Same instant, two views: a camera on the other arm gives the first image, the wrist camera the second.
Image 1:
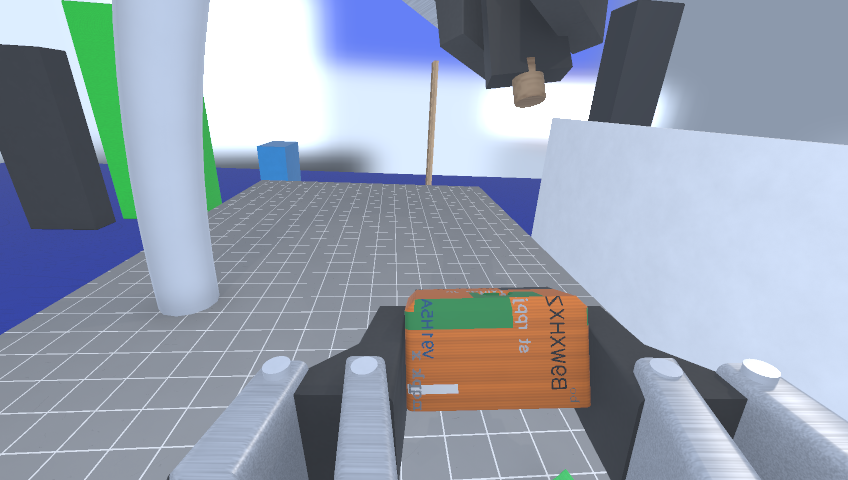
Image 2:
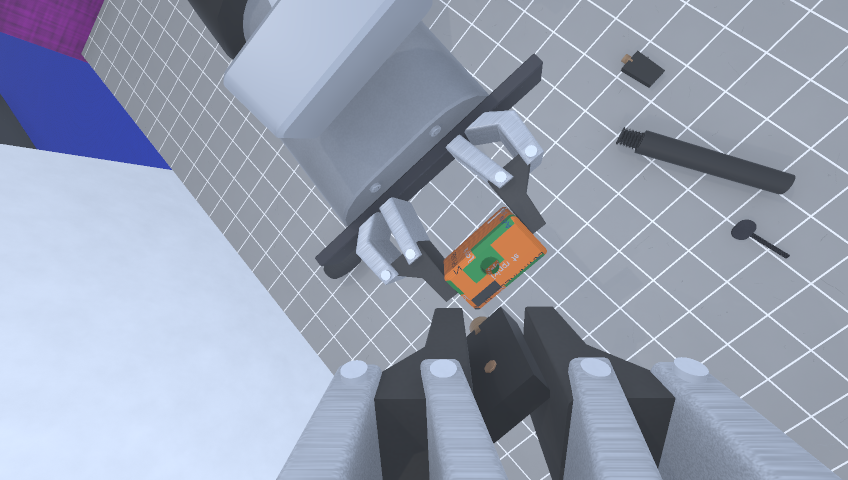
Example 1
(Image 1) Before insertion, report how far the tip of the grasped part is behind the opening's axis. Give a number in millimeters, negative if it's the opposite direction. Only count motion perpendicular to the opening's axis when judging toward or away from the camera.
-2.2
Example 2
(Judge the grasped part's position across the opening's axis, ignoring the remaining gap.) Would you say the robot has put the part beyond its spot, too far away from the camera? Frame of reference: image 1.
No
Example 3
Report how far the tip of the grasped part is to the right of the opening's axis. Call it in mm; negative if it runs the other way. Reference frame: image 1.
9.0
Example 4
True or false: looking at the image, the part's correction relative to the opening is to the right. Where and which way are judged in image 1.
False
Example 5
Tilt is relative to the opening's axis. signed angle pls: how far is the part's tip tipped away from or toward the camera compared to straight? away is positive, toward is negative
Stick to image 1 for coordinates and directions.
+2°
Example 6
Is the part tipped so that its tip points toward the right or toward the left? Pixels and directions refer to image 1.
Its tip points toward the right.
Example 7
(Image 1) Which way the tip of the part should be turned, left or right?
It should be turned to the left.
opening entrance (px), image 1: (494, 293)
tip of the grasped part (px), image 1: (530, 102)
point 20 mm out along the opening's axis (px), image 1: (492, 208)
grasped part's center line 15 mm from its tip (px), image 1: (522, 35)
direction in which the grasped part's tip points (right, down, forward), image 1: [0.11, 0.99, 0.00]
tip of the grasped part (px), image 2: (481, 327)
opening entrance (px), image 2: (490, 266)
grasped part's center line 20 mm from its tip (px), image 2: (496, 366)
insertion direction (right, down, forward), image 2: [0.04, -0.28, 0.96]
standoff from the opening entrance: 43.2 mm
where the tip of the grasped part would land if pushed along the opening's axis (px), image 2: (468, 271)
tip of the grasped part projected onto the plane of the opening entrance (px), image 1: (535, 294)
